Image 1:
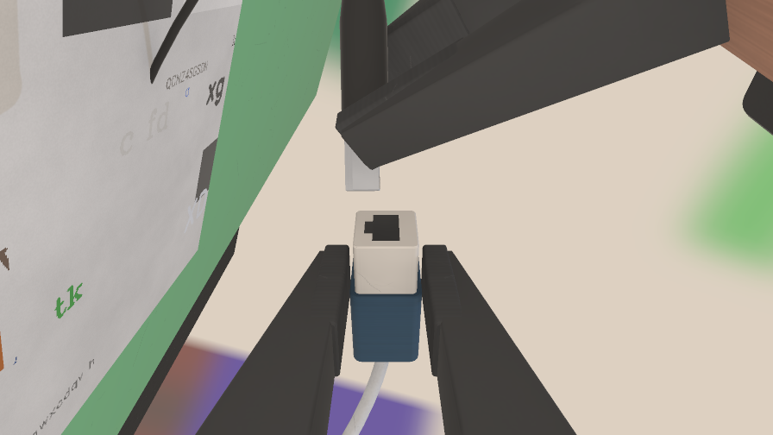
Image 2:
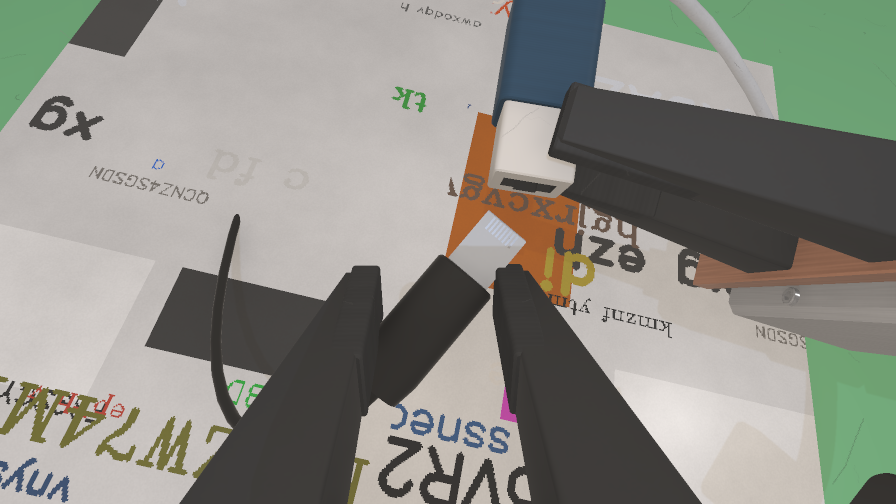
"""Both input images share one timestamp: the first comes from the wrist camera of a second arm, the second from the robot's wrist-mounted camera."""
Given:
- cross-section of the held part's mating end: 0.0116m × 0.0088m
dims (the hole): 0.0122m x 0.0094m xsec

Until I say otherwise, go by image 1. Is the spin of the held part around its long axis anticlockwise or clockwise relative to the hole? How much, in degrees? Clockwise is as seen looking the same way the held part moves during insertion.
0°
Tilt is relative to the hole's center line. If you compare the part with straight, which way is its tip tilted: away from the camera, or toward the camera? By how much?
Toward the camera, 31 degrees
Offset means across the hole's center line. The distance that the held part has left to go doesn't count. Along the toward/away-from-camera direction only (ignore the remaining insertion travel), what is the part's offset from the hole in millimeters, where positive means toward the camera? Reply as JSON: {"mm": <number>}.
{"mm": -3.0}
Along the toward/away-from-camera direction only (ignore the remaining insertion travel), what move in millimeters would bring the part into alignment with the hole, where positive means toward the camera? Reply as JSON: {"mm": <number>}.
{"mm": 3.0}
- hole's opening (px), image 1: (385, 227)
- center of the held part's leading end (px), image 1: (367, 190)
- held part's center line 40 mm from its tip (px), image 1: (364, 37)
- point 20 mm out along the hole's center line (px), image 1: (385, 160)
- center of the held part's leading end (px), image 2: (506, 227)
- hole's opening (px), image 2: (527, 185)
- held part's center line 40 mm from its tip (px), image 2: (397, 355)
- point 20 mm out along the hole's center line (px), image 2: (514, 269)
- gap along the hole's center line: 9.8 mm
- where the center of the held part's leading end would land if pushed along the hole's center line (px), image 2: (512, 188)
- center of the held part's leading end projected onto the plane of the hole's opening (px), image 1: (367, 221)
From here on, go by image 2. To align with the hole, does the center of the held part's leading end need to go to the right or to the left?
right
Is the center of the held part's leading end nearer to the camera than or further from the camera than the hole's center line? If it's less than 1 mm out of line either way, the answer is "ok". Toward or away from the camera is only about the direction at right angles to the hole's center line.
further
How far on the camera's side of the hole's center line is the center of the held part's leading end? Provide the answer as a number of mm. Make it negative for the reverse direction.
-4.6
